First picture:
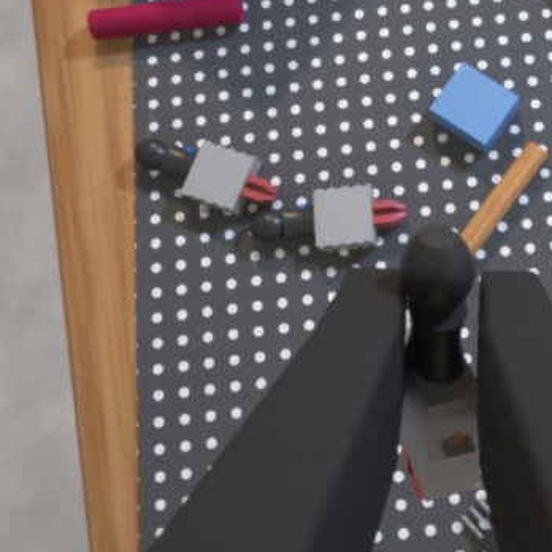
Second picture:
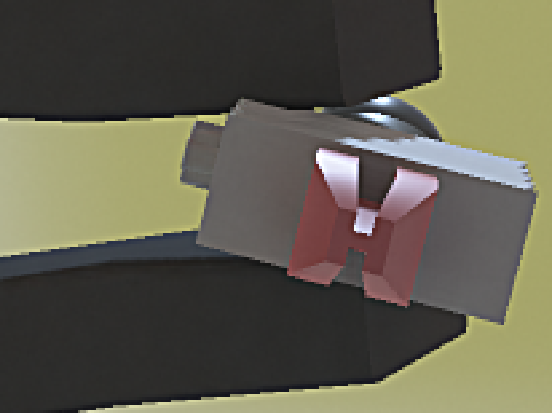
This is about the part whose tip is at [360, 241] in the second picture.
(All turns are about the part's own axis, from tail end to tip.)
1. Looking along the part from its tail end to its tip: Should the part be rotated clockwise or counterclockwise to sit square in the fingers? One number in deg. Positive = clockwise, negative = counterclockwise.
+19.5

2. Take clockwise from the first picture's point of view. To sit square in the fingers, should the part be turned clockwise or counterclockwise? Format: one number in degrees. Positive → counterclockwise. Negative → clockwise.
-19.5

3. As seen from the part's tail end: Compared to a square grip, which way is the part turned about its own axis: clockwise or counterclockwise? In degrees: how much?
19.5° counterclockwise

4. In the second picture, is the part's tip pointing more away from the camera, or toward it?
toward

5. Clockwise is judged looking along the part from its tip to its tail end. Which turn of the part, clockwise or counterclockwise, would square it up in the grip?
counterclockwise

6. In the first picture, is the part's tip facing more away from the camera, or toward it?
away
